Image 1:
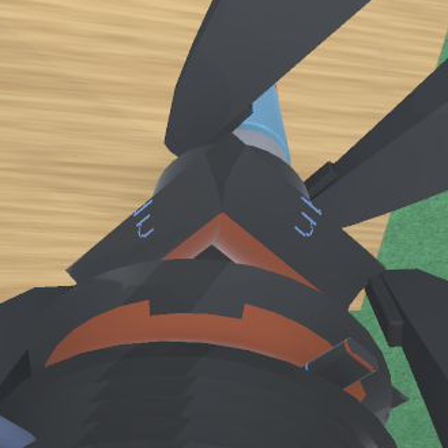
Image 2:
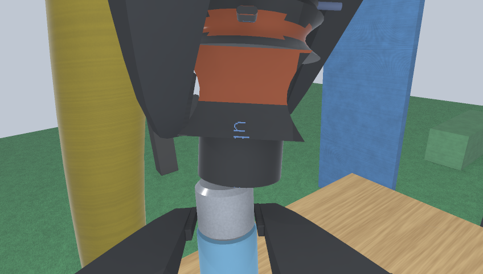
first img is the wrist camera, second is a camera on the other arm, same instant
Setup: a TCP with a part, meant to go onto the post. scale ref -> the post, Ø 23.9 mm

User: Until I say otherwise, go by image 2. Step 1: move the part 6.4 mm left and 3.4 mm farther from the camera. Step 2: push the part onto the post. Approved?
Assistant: No. Tilt the part's rear end 6° left and 4° closer to the camera, pivoting on its leading end. Then make that move, and guide it straight on.
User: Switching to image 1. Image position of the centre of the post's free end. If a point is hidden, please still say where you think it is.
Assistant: (243, 223)
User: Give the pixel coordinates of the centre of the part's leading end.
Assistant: (231, 208)
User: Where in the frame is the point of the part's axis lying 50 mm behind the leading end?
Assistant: (201, 431)
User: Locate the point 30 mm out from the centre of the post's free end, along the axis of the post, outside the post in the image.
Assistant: (252, 333)
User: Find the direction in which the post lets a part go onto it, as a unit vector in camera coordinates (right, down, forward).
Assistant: [-0.08, -0.51, 0.86]
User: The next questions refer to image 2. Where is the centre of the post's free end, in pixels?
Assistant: (223, 179)
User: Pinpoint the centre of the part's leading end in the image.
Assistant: (239, 174)
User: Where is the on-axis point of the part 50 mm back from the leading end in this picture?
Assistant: (245, 42)
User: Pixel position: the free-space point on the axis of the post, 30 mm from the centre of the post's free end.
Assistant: (219, 106)
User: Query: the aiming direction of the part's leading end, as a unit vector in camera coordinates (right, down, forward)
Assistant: [-0.05, 0.99, 0.15]
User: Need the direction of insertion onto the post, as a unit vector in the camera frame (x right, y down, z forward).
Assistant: [0.04, 0.97, 0.23]
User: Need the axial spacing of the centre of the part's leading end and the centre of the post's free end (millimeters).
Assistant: 3.3 mm
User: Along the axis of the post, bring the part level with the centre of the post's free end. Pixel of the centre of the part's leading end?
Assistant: (239, 182)
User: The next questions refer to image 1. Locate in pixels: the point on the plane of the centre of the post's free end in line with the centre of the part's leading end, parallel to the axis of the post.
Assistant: (231, 198)
